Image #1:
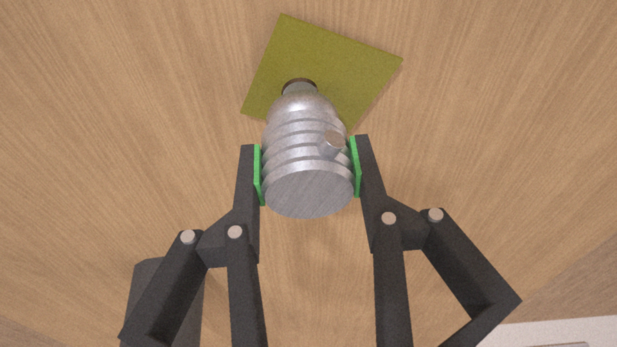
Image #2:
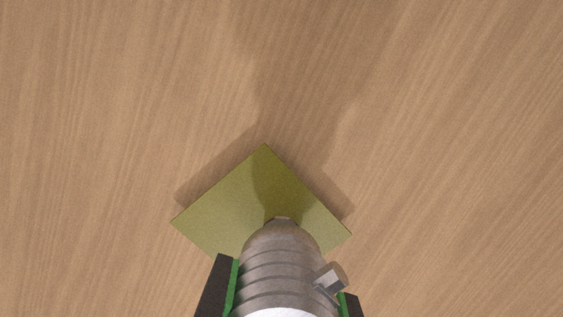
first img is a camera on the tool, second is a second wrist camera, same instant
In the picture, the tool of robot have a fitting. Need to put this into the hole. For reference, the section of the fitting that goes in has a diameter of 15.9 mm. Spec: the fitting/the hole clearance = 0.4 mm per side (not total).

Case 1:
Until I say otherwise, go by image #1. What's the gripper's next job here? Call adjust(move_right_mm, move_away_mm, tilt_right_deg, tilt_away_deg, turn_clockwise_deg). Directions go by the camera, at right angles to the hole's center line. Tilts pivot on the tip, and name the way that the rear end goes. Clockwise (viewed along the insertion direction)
adjust(0.0, -0.4, 0, 0, 0)
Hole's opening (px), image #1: (299, 92)
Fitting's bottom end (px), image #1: (300, 94)
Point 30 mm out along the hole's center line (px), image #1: (304, 141)
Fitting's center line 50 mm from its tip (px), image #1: (308, 184)
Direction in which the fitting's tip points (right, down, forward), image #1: [-0.08, -0.80, 0.59]
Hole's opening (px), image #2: (280, 232)
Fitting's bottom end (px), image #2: (281, 233)
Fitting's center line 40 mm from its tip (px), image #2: (280, 308)
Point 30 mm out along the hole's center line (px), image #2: (280, 283)
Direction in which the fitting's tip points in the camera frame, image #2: [0.00, -0.40, 0.92]
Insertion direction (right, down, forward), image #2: [0.00, -0.40, 0.92]
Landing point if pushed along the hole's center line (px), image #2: (281, 232)
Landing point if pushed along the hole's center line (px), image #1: (299, 92)
